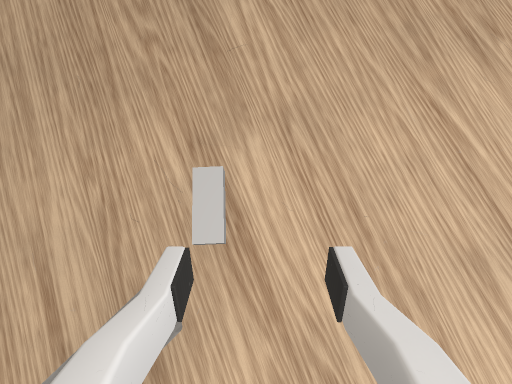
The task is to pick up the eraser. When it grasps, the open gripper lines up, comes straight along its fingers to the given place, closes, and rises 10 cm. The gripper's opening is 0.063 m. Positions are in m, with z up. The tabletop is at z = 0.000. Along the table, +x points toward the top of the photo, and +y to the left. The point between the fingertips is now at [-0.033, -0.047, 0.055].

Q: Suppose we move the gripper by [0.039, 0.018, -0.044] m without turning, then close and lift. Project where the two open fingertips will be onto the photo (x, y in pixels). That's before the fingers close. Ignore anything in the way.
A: [183, 200] and [279, 200]

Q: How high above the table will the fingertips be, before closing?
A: 0.011 m

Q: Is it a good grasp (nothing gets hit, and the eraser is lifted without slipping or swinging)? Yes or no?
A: Yes
